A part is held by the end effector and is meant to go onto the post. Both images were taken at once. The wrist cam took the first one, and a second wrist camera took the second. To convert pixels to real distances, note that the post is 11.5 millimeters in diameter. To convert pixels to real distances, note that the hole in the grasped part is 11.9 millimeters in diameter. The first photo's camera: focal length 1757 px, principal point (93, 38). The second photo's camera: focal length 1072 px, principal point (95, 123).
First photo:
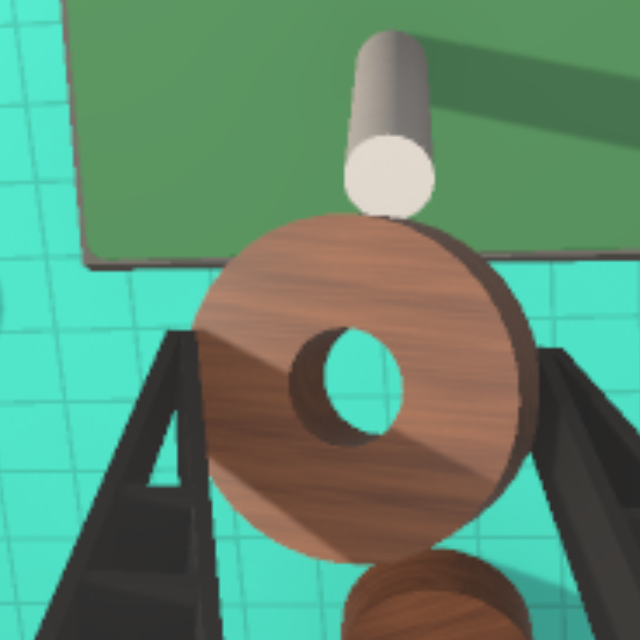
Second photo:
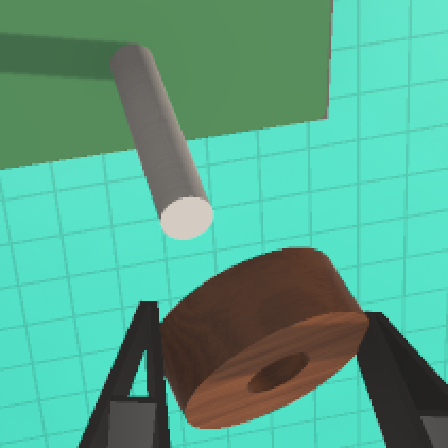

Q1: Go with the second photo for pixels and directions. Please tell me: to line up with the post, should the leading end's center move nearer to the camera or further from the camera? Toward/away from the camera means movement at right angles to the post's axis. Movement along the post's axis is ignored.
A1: further
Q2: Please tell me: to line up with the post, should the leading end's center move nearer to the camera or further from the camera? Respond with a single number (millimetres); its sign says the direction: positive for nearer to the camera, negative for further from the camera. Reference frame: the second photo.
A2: -10
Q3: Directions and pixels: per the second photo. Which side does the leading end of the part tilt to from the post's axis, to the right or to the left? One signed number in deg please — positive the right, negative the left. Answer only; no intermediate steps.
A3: -8
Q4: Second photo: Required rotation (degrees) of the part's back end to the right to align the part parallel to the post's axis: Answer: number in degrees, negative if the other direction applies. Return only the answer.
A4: -8
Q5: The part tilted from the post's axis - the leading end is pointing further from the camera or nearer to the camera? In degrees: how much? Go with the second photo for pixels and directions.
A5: nearer, 21°
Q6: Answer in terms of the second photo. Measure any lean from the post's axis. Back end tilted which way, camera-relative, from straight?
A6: Away from the camera.
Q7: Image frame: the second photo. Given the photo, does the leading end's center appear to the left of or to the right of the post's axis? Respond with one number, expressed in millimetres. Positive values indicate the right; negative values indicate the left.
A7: +4
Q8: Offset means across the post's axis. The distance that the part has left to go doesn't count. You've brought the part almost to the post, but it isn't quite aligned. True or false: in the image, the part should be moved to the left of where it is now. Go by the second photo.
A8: True
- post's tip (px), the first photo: (388, 177)
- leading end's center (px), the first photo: (378, 377)
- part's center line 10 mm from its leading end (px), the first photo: (353, 384)
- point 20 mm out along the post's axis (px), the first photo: (387, 225)
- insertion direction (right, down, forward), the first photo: [0.17, -0.21, 0.96]
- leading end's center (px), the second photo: (242, 307)
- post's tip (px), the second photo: (187, 218)
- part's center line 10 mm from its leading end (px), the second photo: (269, 356)
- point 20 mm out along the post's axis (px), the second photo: (209, 281)
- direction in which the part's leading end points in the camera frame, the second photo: [-0.38, -0.73, 0.57]
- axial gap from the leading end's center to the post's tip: 39 mm
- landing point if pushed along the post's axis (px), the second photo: (191, 176)
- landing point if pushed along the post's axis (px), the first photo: (382, 258)
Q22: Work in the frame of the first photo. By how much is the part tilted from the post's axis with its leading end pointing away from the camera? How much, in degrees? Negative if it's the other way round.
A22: +18
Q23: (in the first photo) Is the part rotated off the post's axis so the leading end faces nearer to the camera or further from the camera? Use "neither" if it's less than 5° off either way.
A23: further
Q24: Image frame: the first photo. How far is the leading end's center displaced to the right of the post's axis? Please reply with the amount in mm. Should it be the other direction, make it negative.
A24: -1
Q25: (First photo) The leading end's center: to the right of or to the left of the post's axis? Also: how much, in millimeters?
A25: left, 1 mm
